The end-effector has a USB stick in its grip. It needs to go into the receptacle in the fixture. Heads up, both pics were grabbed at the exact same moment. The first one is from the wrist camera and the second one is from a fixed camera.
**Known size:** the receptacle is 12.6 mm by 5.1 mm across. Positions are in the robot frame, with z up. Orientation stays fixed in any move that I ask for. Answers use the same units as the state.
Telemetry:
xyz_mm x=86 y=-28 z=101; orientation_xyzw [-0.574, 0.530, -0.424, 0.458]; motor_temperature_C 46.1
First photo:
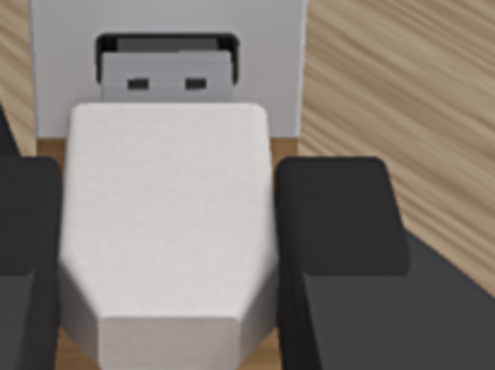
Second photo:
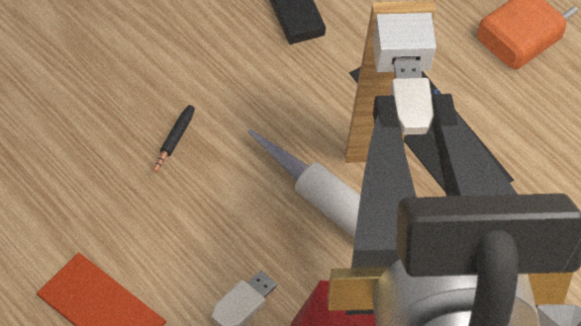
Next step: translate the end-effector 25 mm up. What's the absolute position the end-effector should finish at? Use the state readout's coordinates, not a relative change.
x=86 y=-28 z=126
